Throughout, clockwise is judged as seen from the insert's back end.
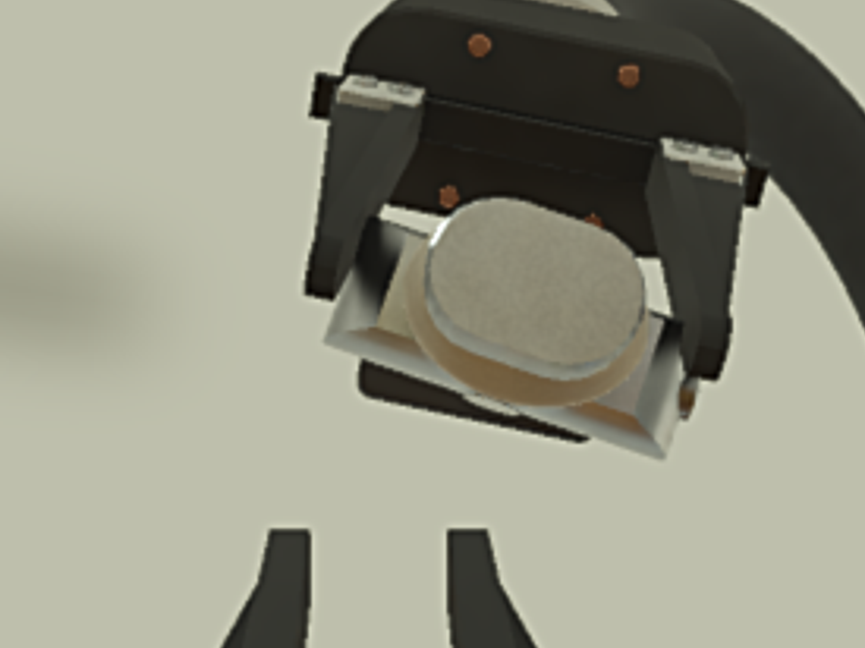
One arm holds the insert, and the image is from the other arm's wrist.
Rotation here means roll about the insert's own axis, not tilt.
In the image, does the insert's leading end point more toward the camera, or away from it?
toward

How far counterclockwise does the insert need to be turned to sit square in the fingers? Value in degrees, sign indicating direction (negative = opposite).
-7
